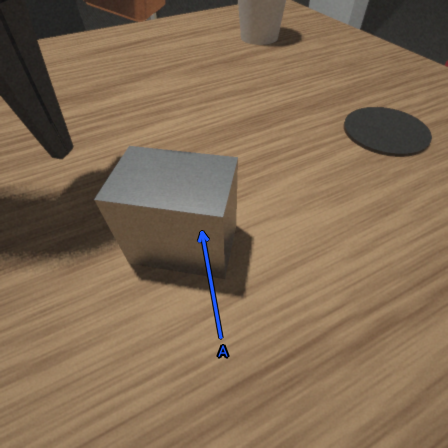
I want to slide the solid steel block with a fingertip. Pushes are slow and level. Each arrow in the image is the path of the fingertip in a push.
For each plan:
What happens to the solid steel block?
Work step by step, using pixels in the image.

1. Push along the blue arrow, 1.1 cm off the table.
Center of mass: [178, 214]
Path: [220, 337] to [202, 232]
Looking along the push, its line passes 1.4 cm right of the center of mass.
Pushing on the right turns it counterclockwise.
Answer: It slides, and turns counterclockwise by about 50° (seen from above).
